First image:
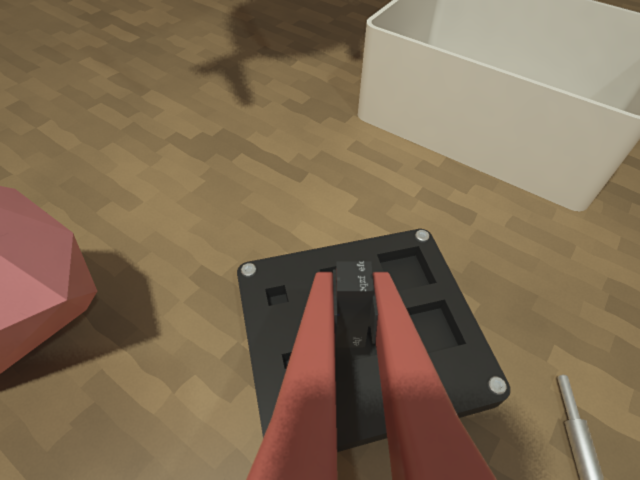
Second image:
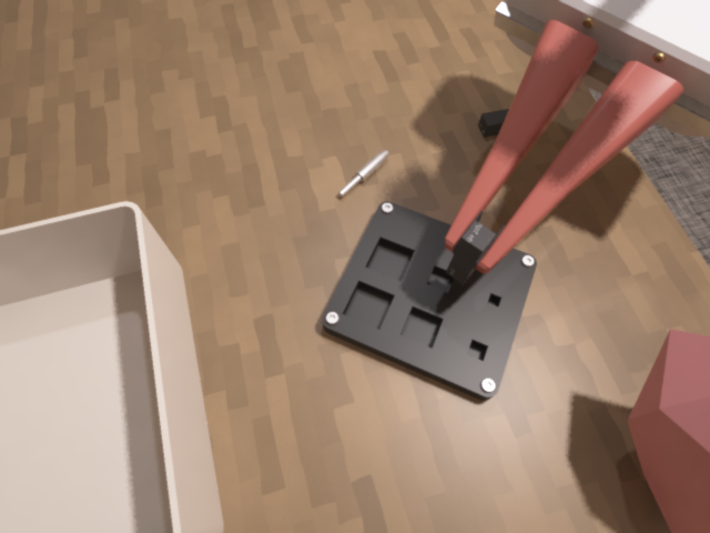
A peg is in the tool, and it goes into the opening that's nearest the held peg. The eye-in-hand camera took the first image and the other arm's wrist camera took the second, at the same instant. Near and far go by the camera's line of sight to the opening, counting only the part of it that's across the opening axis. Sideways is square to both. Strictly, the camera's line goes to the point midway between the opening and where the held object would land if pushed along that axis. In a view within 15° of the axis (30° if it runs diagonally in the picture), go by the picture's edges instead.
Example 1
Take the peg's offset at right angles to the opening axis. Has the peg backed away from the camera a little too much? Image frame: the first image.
No
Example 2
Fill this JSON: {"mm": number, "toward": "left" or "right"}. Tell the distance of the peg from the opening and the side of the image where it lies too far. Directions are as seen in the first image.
{"mm": 6.1, "toward": "left"}
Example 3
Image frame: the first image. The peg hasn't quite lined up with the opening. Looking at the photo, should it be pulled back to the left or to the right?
It should be pulled back to the right.
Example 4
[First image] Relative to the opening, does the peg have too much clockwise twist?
Yes.
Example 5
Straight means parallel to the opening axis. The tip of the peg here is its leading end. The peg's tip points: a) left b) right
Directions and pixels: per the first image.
b
